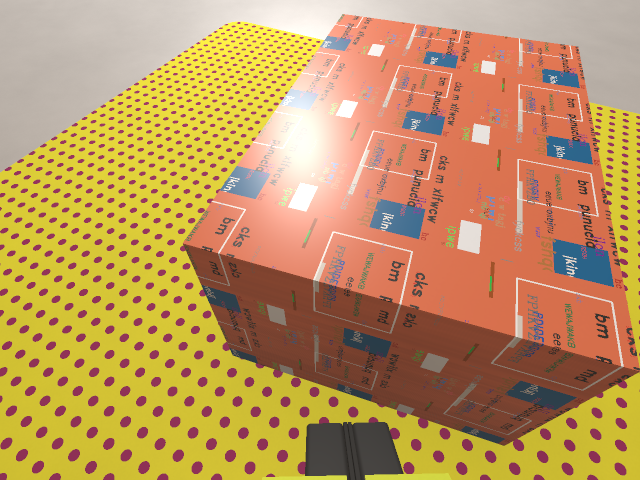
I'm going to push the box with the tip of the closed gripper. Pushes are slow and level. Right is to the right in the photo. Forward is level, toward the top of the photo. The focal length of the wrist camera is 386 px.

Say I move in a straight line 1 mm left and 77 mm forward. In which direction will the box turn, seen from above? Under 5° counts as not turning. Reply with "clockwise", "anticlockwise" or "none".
clockwise
